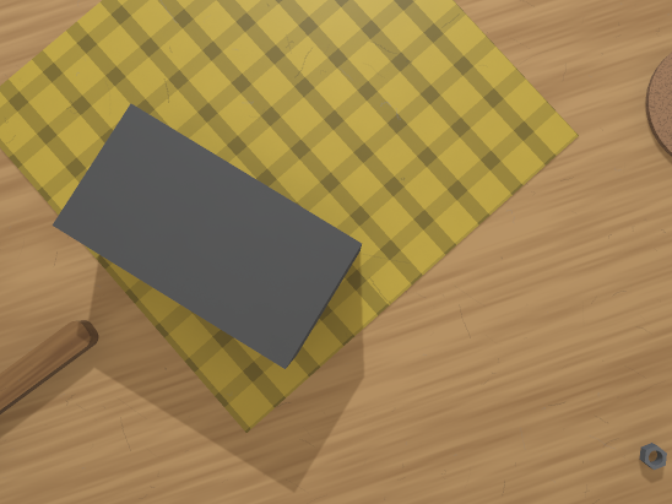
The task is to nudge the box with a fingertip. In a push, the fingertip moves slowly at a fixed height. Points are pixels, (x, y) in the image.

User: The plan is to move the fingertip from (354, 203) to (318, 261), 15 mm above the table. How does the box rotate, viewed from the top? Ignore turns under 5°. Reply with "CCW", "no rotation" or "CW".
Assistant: CW
